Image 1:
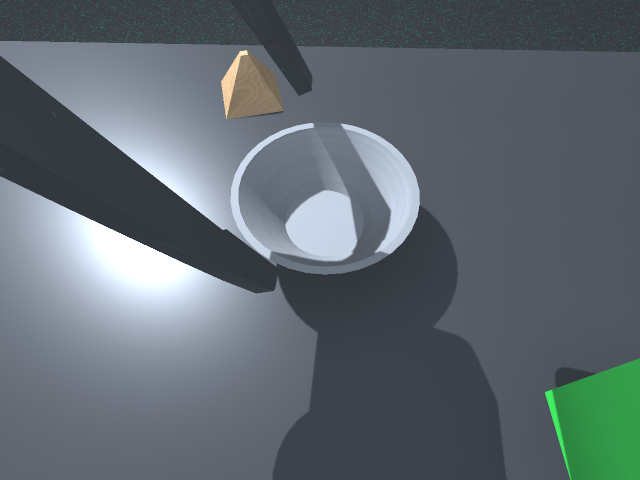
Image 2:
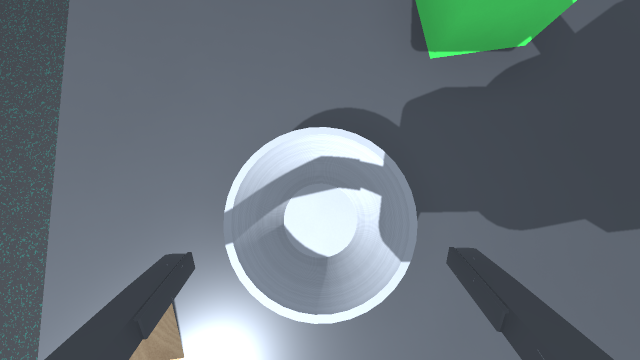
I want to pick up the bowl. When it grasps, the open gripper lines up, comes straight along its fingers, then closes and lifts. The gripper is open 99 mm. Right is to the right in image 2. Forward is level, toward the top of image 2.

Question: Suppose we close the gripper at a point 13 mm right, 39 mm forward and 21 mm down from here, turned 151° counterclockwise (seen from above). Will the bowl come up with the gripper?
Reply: No
